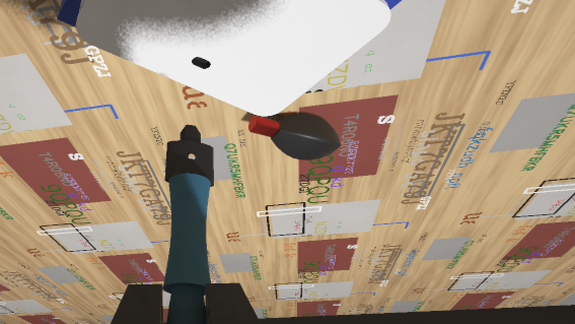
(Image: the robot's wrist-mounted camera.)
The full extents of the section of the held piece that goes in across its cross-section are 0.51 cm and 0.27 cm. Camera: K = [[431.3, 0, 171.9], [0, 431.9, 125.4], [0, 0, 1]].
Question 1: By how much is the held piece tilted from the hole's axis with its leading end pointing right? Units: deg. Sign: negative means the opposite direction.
2

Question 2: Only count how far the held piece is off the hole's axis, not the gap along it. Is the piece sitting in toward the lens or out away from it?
in

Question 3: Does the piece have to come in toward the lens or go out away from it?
out

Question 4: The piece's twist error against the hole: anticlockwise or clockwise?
The twist error is anticlockwise.

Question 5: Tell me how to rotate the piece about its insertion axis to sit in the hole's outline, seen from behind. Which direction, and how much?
Clockwise, 22 degrees

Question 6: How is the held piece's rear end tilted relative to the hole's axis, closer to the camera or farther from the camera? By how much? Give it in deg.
Closer, 1°

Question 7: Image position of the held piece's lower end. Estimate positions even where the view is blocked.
(190, 126)

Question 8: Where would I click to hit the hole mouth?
(201, 62)

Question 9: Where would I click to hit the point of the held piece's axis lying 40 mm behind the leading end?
(187, 293)

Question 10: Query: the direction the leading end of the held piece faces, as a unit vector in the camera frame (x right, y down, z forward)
[0.04, -0.78, 0.63]

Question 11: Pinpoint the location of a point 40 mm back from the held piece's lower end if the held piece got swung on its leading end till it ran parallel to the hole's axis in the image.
(193, 295)

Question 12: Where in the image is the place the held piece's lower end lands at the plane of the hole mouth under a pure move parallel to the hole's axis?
(189, 58)

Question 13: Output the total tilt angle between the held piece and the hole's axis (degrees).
2°
